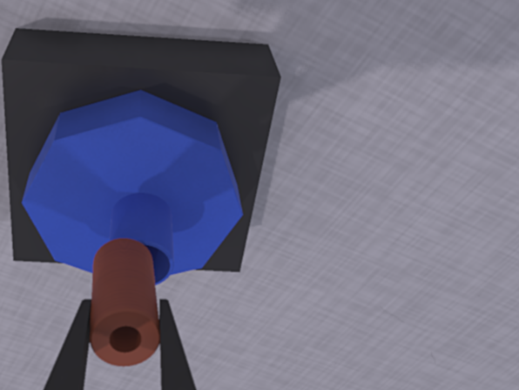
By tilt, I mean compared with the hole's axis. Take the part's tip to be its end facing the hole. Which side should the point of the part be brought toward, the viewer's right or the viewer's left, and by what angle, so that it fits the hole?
The viewer's right, 3°

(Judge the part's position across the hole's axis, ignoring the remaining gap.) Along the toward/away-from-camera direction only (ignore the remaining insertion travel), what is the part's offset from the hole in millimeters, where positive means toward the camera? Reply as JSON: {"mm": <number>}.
{"mm": 5}

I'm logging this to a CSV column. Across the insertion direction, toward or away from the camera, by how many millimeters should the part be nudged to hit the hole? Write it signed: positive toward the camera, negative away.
-5

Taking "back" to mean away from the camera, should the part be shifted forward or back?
back

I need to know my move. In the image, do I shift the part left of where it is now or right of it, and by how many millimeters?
Right of it, 5 mm

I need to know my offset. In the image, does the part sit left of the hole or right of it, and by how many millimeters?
Left of it, 5 mm

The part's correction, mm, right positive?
5 mm

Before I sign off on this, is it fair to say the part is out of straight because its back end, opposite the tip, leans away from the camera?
No
